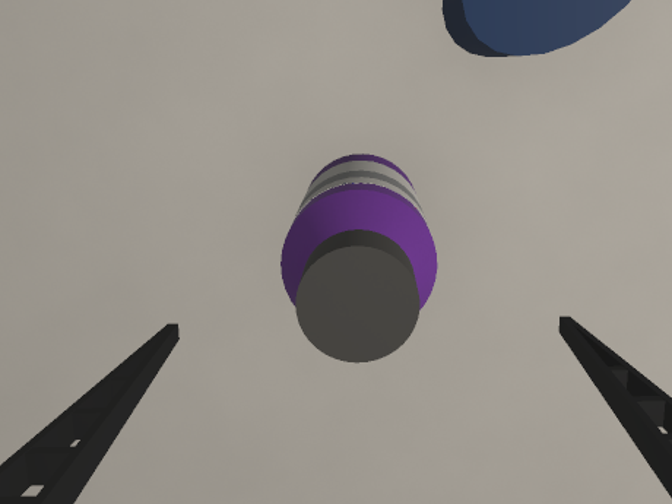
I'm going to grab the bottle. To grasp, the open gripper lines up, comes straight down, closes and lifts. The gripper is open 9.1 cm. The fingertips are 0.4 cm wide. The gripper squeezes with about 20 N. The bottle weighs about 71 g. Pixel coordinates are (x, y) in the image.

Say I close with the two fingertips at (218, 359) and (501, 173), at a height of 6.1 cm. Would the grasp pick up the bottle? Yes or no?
Yes
